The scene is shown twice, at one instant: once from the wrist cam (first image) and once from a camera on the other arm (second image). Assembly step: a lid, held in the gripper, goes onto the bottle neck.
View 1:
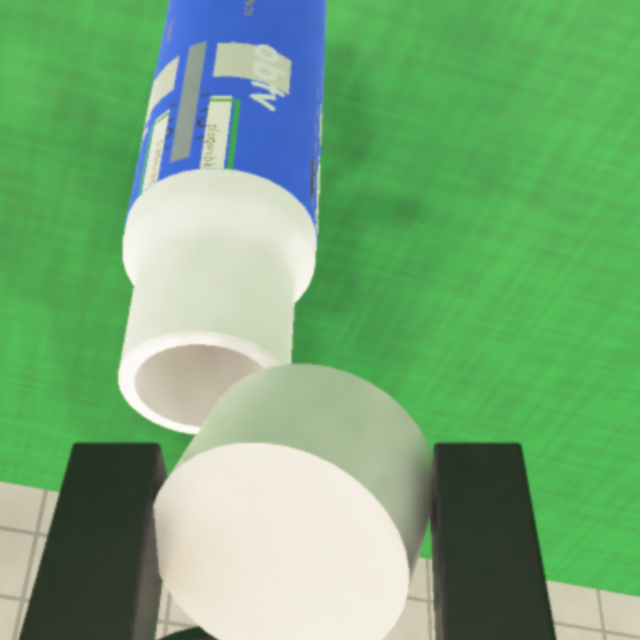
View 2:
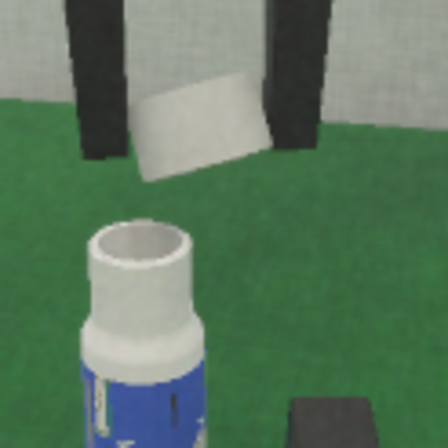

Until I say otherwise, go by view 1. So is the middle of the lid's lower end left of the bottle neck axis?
no
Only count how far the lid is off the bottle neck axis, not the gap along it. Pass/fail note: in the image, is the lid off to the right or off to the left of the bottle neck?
Off to the right
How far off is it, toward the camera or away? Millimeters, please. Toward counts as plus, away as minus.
+4.8 mm
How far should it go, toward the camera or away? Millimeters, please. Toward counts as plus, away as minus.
-4.8 mm
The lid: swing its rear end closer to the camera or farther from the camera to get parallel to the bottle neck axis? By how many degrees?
20.7 degrees farther
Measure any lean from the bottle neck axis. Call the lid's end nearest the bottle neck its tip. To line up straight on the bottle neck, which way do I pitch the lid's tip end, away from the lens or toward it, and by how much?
Toward the lens, 20.7°
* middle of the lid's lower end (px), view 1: (318, 468)
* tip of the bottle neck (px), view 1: (204, 387)
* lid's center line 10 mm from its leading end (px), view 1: (286, 536)
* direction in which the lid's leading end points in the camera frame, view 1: [0.23, -0.38, 0.90]
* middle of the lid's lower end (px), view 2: (208, 164)
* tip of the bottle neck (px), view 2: (140, 241)
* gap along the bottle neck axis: 11.7 mm
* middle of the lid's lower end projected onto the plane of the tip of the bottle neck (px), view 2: (208, 228)
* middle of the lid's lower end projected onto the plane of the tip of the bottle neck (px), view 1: (321, 366)
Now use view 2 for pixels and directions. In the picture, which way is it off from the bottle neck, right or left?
right
